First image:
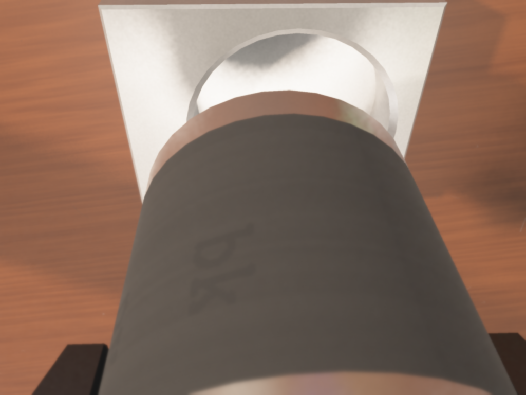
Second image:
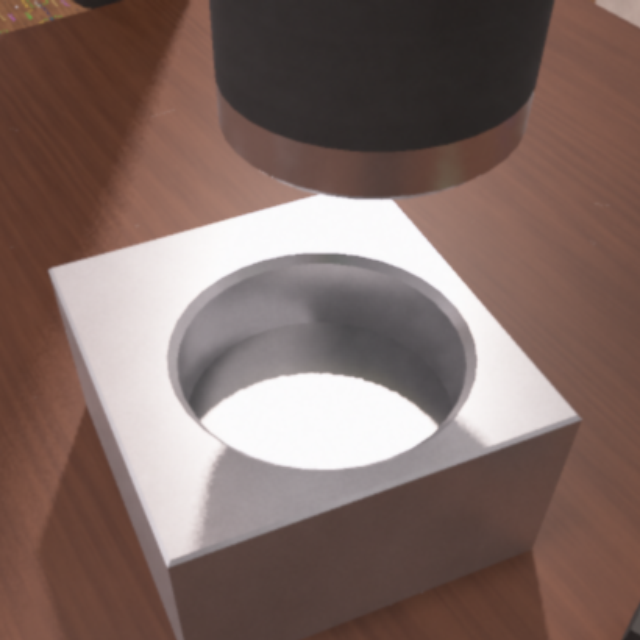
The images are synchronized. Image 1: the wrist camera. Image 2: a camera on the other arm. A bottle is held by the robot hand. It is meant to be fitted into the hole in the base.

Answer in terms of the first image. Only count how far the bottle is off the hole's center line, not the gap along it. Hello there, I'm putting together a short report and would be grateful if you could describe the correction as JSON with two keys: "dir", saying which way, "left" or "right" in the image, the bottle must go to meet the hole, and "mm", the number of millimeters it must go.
{"dir": "right", "mm": 6}

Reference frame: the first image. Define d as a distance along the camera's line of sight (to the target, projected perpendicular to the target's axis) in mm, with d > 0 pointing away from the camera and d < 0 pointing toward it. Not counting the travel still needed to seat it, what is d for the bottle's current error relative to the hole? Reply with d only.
-14
